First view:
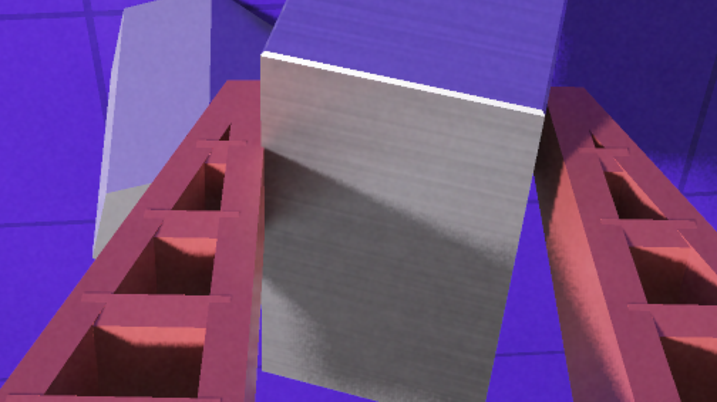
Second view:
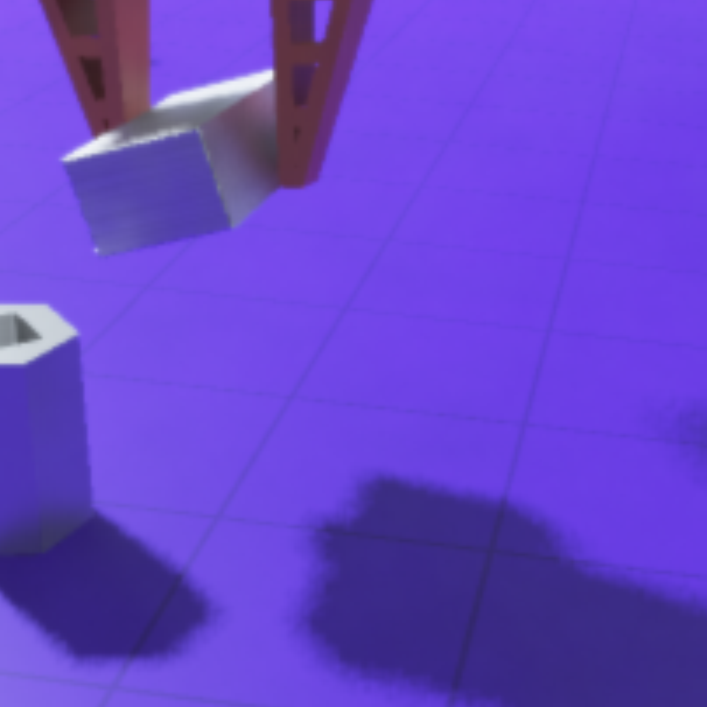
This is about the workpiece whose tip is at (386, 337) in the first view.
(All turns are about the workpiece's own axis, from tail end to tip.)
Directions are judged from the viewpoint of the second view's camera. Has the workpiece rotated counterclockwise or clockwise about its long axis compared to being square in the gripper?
counterclockwise
